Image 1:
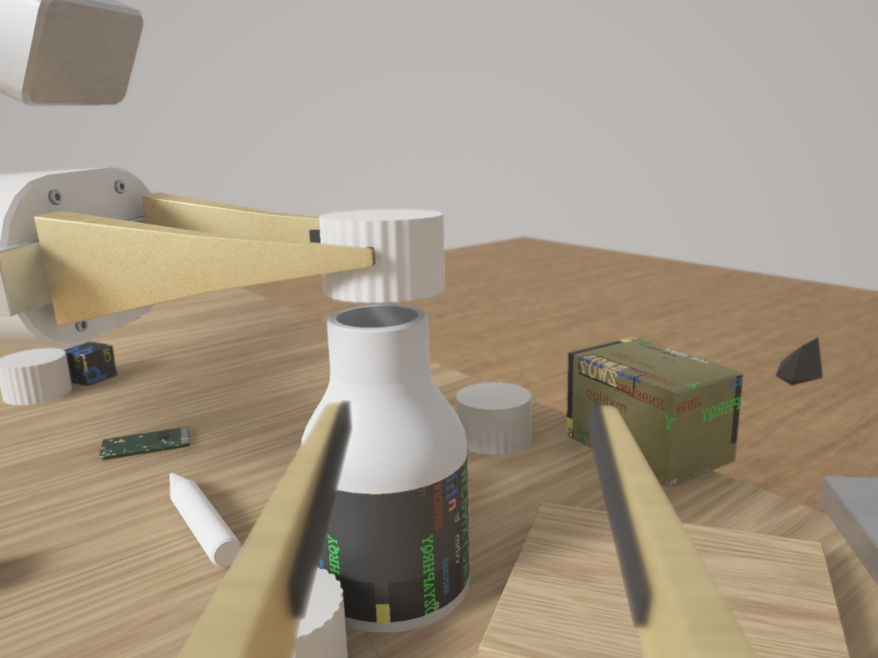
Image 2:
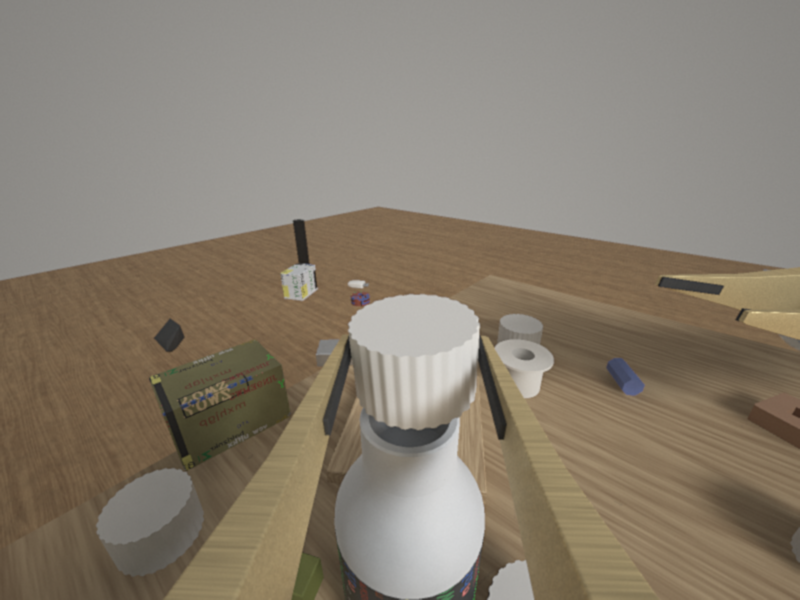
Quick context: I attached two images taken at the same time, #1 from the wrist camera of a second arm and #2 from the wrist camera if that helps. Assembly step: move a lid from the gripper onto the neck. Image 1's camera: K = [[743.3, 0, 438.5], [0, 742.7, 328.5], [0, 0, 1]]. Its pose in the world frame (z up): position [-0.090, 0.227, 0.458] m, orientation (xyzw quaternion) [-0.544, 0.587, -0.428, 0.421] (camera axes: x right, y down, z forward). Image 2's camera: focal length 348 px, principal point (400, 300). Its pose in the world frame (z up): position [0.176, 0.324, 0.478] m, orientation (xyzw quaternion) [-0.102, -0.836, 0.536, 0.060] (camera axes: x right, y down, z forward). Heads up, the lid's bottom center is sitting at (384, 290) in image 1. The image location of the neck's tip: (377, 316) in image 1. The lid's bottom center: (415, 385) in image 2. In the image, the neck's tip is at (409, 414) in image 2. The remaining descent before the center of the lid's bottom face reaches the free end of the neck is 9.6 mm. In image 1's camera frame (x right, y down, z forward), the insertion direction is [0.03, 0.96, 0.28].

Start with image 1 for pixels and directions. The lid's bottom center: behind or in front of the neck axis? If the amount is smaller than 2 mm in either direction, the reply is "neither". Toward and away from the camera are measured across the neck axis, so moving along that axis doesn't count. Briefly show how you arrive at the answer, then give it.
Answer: Image 1: bottom at (384, 290), neck at (377, 316)
Image 2: bottom at (415, 385), neck at (409, 414)
Let g be the gap along the axis, d the offset away from image 1's camera, and s the offset to the right in image 1
s ≈ 2.8 mm
In image 1 it looks 8.5 mm out along the axis: 0.97 g + 0.26 d = 8.5
In image 2 it looks 2.1 mm across the axis (right is positive): -0.96 d - 0.29 s = 2.1
Solving: g = 9.6 mm, d = -3.0 mm
Answer: in front
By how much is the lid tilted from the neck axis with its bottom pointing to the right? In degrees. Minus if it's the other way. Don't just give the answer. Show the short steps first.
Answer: Bottom at (384, 290)
20 mm back along its center line: (382, 229)
If it were straight, that would be at (381, 229)
The difference has a component of 0.9 px to the right
At about 3.11 px/mm, that's 0.9 / 3.11 = 0.3 mm
Its back end leans asin(0.3 / 20) = 1° that way, so its bottom points to the left
Answer: -1
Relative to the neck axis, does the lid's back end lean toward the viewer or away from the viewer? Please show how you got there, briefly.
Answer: Bottom at (384, 290)
20 mm back along its center line: (382, 229)
If it were straight, that would be at (381, 229)
The difference has a component of 0.4 px away from the viewer
At about 0.46 px/mm, that's 0.4 / 0.46 = 0.9 mm
Its back end leans asin(0.9 / 20) = 3° that way, so its bottom points toward the viewer
Answer: away
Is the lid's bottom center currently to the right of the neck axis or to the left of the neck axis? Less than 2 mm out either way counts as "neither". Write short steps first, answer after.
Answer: Bottom at (384, 290), neck at (377, 316)
Gap along the axis ≈ 9.6 mm
Pushed straight on, it lands at (385, 318)
Its miss has a component of 8.3 px to the right
Scale that way ≈ 3.0 px/mm
Offset = 8.3 / 3.0 = 2.8 mm
Answer: right
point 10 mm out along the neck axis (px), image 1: (375, 287)
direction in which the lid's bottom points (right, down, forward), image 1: [0.02, 0.97, 0.24]
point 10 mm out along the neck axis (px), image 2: (409, 391)
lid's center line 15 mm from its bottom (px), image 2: (414, 347)
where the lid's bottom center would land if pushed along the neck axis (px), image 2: (415, 407)
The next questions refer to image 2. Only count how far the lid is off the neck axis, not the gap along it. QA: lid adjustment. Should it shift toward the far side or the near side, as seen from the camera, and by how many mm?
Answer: Near side, 3.6 mm
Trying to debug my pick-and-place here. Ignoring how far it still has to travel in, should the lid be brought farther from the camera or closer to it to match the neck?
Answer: Closer
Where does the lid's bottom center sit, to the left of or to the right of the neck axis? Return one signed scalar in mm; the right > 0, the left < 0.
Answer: 2.0
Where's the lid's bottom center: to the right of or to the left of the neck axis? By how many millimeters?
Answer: right, 2.0 mm
